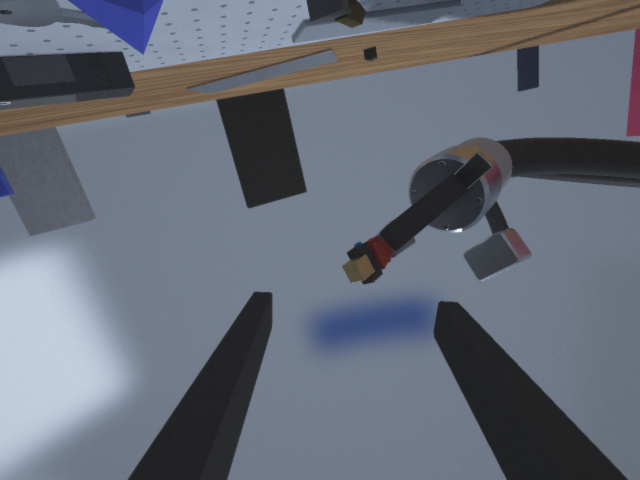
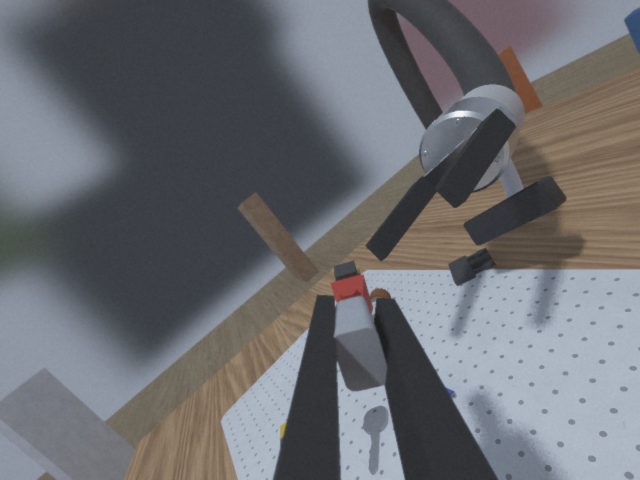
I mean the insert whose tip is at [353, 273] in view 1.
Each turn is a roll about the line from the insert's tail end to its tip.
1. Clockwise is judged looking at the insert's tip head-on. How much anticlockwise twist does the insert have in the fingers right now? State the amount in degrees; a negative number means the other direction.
-19
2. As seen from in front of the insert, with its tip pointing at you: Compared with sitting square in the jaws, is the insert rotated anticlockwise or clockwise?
clockwise
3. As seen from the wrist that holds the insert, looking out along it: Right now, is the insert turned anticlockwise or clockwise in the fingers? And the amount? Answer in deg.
19° anticlockwise
